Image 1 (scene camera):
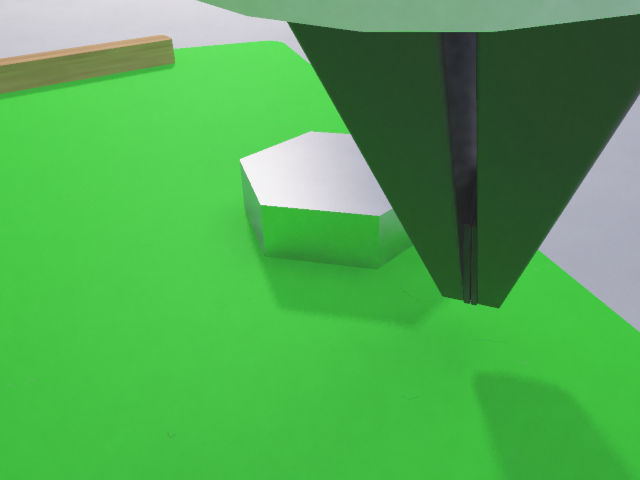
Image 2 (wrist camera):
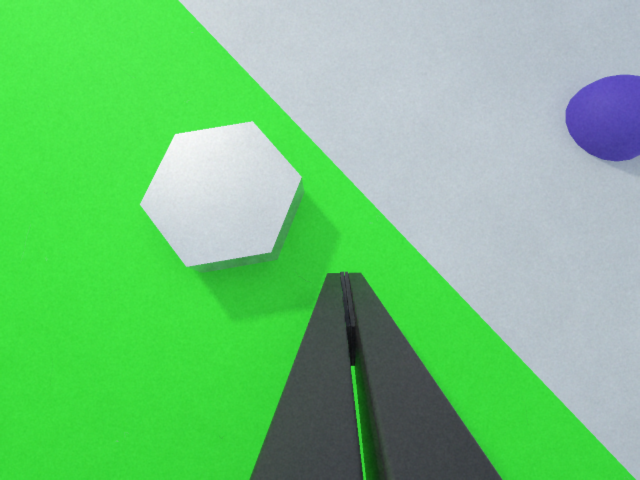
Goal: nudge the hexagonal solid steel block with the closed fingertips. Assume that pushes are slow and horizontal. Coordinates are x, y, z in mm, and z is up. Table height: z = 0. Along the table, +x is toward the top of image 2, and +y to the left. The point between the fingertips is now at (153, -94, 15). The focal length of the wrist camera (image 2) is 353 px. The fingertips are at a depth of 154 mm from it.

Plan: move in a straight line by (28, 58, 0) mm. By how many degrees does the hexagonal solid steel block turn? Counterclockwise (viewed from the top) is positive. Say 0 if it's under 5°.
-27

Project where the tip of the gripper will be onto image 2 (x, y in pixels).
(216, 226)

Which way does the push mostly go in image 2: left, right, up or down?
left

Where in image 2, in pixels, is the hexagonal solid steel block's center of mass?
(227, 197)

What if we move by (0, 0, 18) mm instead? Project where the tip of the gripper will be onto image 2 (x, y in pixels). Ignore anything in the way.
(345, 283)

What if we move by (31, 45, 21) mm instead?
(233, 206)

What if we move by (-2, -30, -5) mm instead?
(412, 292)

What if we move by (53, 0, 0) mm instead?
(342, 174)
